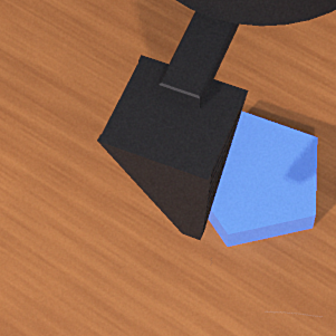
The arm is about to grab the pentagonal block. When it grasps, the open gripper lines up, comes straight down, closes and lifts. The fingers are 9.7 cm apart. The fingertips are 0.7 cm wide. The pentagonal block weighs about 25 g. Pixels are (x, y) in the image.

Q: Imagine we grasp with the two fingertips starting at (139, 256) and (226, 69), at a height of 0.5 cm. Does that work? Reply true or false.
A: false
